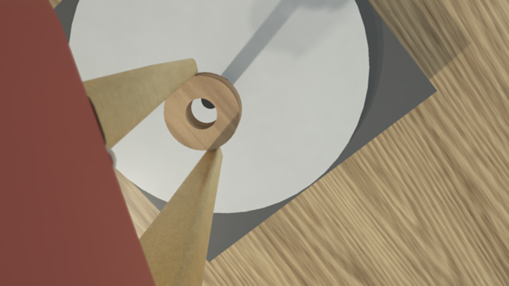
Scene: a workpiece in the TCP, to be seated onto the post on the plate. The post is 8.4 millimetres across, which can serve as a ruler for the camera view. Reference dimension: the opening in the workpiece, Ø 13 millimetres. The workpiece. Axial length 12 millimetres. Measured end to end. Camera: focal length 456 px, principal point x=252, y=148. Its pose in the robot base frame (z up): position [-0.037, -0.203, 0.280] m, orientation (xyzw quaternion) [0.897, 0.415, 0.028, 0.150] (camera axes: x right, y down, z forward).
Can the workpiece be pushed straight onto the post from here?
Yes. It's lined up and straight, so push it straight on.

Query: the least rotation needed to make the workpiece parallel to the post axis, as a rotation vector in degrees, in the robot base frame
[0, 0, 0]

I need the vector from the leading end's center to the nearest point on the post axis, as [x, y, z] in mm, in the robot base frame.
[-1.1, 0.6, 0.0]

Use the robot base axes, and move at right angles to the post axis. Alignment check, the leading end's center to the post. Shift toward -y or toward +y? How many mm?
+y, 0.6 mm
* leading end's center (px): x=206, y=108
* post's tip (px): x=210, y=100
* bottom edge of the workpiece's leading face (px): x=207, y=142
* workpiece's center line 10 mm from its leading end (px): x=202, y=113
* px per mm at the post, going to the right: 2.2
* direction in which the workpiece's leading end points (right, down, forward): [0.08, -0.29, 0.95]

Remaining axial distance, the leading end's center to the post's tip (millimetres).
Unclear when looking along the axis: probably 0 to 19 mm. A look from the side would settle it.
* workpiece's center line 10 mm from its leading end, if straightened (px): x=202, y=113
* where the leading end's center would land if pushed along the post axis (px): x=210, y=102
